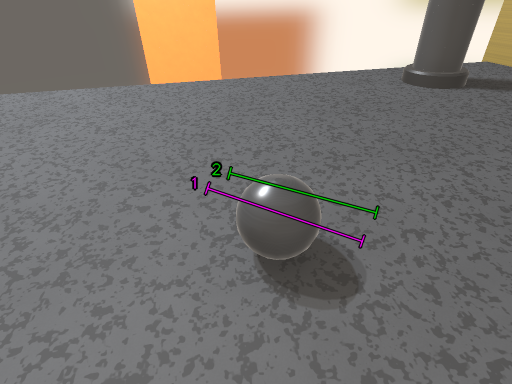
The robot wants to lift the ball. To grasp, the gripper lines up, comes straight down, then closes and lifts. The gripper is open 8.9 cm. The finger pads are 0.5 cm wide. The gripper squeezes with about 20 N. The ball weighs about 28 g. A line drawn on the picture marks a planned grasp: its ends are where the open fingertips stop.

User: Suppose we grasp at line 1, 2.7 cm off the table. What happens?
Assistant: It's held firmly, and lifts cleanly.
